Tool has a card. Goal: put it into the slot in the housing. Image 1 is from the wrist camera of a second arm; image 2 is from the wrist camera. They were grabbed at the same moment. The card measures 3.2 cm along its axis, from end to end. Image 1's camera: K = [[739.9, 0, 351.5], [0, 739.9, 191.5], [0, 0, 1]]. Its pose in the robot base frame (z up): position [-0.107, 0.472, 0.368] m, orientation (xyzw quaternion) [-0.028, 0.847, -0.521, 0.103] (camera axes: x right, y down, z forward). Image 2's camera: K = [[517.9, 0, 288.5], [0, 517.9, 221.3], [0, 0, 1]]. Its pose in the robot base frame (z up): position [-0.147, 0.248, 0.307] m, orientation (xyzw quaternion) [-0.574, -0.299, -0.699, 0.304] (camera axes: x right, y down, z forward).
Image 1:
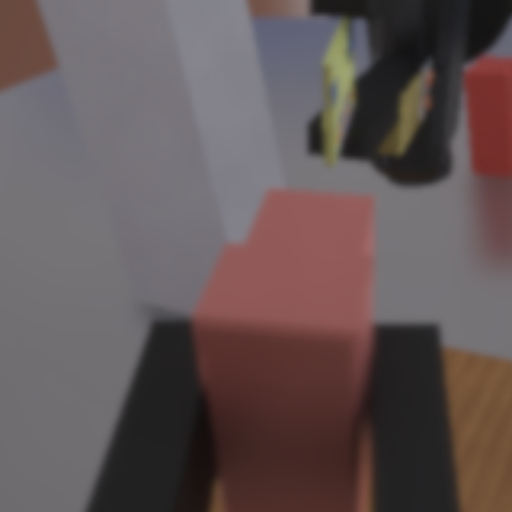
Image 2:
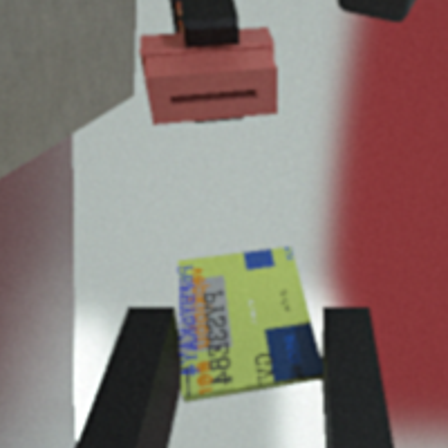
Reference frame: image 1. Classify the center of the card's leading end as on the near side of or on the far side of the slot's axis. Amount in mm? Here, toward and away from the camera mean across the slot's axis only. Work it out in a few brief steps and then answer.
Image 1: leading end at x=328, y=117, slot at x=324, y=295
Image 2: leading end at x=235, y=256, slot at x=214, y=96
Let g be the gap along the axis, d the offset away from image 1's camera, and s the offset to the right in image 1
s ≈ -8.5 mm
In image 1 it looks 36.2 mm out along the axis: 0.67 g - 0.74 d - 0.04 s = 36.2
In image 2 it looks -0.6 mm across the axis (right is positive): -0.97 d - 0.22 s = -0.6
Solving: g = 56.3 mm, d = 2.5 mm
Final answer: 2.5 mm to the far side
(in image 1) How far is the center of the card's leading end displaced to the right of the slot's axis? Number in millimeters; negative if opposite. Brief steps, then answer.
Leading end at x=328, y=117, slot at x=324, y=295
Gap along the axis ≈ 56.1 mm
Pushed straight in, it lands at x=265, y=291
Its miss has a component of 57.7 px left
Scale that way ≈ 6.78 px/mm
Offset = 57.7 / 6.78 = 8.5 mm
Final answer: -8.5
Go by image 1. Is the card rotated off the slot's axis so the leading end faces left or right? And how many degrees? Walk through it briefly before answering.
Leading end at x=328, y=117
30 mm back along its center line: x=348, y=61
If it were straight, that would be at x=348, y=61
The difference has a component of 0.0 px left
At about 4.09 px/mm, that's 0.0 / 4.09 = 0.0 mm
Its back end leans asin(0.0 / 30) = 0° that way
Final answer: 0 degrees
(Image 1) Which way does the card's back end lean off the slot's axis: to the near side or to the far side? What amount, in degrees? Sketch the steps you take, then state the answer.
Leading end at x=328, y=117
30 mm back along its center line: x=348, y=61
If it were straight, that would be at x=348, y=61
The difference has a component of 0.0 px to the far side
At about 3.77 px/mm, that's 0.0 / 3.77 = 0.0 mm
Its back end leans asin(0.0 / 30) = 0° that way
Final answer: 0 degrees
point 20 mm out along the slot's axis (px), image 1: x=344, y=217
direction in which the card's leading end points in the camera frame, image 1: [-0.14, 0.54, -0.83]
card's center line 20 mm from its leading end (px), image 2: x=246, y=330
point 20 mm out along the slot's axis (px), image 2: x=219, y=133
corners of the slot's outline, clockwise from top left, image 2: x=169, y=96, x=256, y=89, x=257, y=97, x=171, y=104
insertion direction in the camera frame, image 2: [-0.18, -0.64, 0.75]
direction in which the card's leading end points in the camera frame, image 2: [-0.18, -0.64, 0.75]
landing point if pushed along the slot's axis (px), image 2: x=216, y=124
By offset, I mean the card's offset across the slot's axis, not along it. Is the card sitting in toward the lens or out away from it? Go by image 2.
out
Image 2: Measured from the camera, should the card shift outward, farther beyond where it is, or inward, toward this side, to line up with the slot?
Inward
